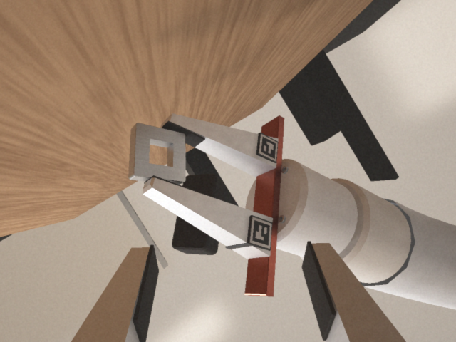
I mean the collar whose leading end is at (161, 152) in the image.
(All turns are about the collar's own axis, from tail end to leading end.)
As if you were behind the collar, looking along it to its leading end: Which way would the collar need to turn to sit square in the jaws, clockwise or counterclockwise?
Counterclockwise
